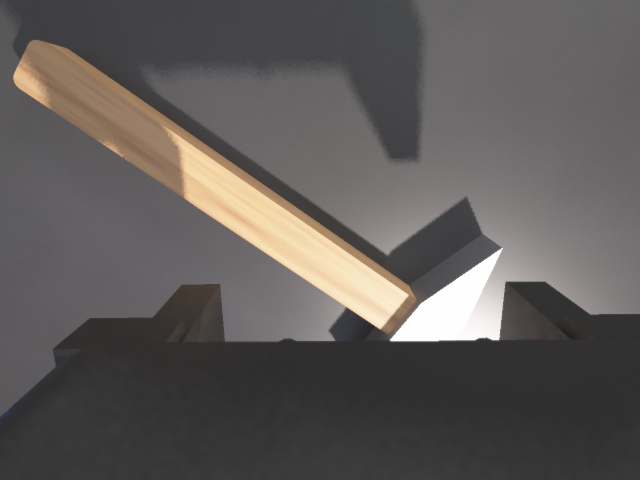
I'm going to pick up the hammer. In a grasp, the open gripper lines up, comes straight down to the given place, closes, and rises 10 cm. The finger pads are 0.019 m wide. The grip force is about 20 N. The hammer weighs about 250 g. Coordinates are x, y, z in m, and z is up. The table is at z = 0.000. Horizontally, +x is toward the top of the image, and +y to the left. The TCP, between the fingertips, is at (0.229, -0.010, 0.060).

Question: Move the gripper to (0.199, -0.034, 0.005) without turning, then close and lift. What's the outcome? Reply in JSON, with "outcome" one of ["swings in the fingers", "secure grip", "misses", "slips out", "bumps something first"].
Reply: {"outcome": "secure grip"}

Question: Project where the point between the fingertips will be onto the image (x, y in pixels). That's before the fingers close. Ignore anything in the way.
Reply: (402, 322)
